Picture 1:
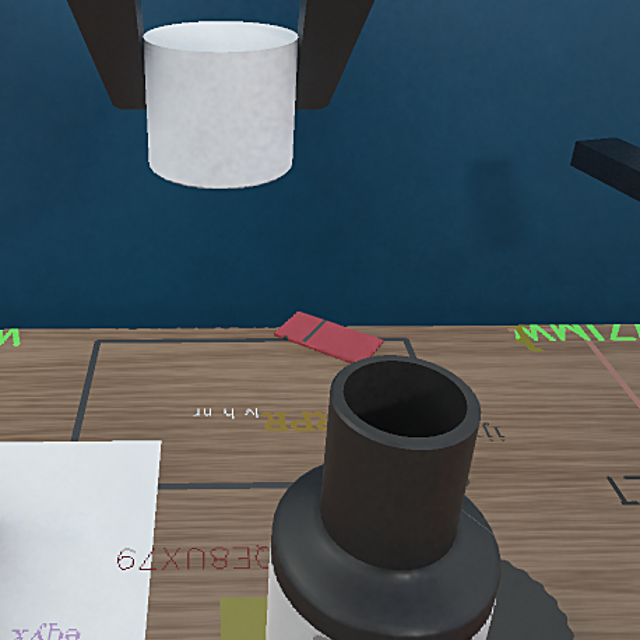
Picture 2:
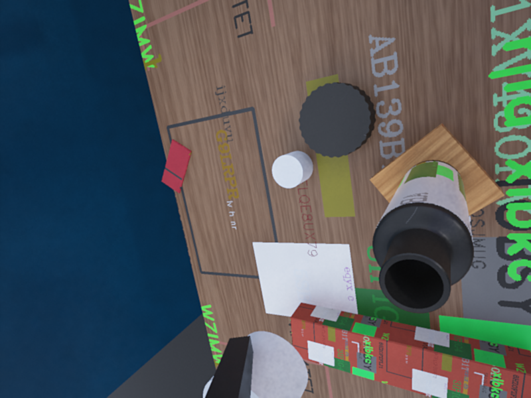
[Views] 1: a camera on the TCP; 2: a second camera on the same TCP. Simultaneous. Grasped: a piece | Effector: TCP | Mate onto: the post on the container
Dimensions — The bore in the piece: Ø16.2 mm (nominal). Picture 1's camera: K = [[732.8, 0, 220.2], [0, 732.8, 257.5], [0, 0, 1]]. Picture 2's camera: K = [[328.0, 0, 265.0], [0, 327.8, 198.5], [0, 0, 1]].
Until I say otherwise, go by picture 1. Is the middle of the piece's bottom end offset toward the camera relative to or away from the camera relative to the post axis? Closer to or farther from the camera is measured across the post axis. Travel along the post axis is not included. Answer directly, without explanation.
Away
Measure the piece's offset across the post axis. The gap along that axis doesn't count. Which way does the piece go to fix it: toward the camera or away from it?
Toward the camera, 31.2 mm.
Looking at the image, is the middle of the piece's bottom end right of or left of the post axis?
Left
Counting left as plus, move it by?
-23.4 mm
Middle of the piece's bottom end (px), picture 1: (220, 162)
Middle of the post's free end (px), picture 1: (404, 396)
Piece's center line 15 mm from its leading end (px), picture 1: (220, 52)
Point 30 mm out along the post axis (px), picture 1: (444, 120)
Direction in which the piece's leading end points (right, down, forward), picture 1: [0.00, 0.88, 0.47]
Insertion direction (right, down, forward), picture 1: [0.00, 0.88, 0.47]
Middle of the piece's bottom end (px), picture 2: (273, 363)
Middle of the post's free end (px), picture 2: (412, 284)
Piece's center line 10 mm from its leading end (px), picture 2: (254, 392)
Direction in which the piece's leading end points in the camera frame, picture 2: [0.47, -0.26, 0.84]
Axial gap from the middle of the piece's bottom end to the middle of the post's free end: 13.6 mm
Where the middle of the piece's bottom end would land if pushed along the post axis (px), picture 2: (293, 332)
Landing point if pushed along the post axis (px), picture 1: (220, 250)
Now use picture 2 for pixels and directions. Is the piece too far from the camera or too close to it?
Too far from the camera, by 32.5 mm.
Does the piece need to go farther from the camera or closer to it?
Closer to the camera, by 32.5 mm.
